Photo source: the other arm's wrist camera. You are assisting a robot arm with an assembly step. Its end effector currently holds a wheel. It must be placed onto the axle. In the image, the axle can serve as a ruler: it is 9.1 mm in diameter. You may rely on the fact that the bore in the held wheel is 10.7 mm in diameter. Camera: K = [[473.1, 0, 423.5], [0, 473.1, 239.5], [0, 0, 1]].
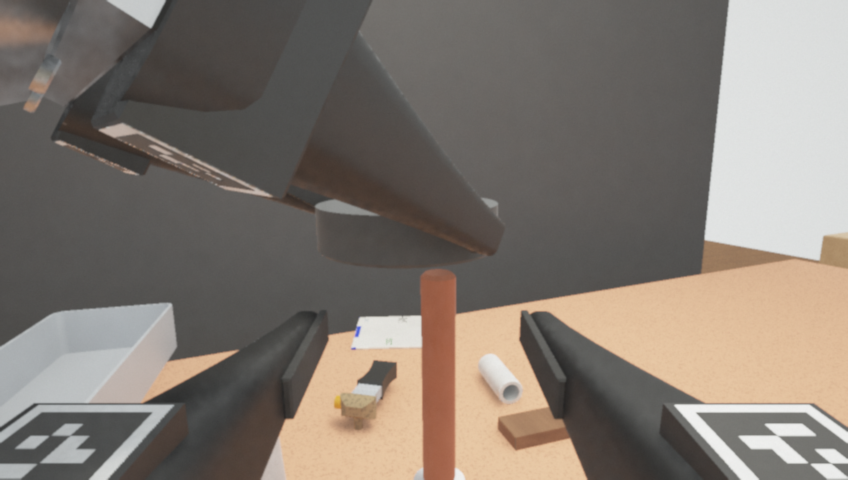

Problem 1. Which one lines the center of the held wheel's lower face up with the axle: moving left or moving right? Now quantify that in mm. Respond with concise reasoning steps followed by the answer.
Lower end at [407, 247], axle at [438, 272]
Gap along the axis ≈ 6.8 mm
Pushed straight on, it lands at [408, 272]
Its miss has a component of 29.7 px left
Scale that way ≈ 3.87 px/mm
Offset = 29.7 / 3.87 = 7.7 mm
So: Right, 7.7 mm
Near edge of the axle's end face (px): [438, 276]
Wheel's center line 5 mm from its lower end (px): [407, 227]
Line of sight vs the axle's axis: 75°
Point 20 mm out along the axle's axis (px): [437, 195]
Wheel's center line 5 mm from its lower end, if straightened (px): [407, 227]
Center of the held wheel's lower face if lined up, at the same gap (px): [438, 246]
